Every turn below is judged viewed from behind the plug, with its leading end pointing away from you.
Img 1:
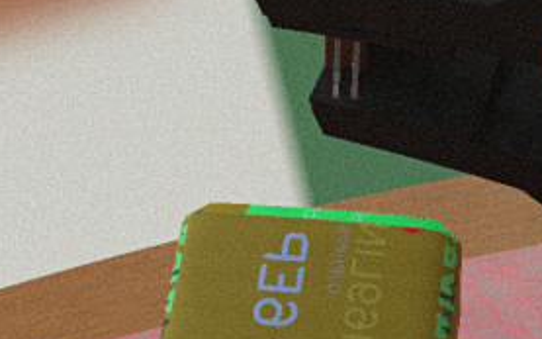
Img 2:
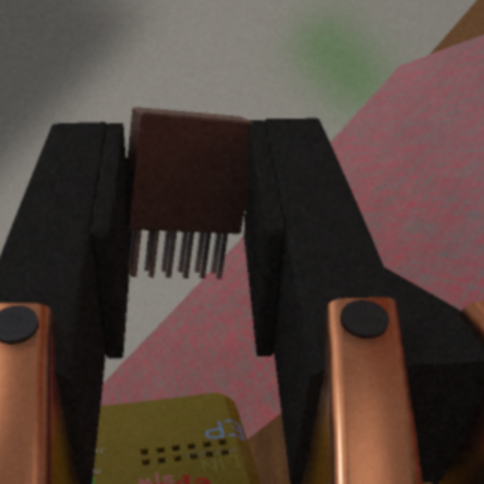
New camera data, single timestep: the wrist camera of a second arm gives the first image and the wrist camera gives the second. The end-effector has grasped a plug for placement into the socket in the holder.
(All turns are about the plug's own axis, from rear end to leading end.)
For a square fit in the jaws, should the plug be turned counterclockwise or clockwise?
clockwise

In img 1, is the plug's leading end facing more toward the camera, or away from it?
toward
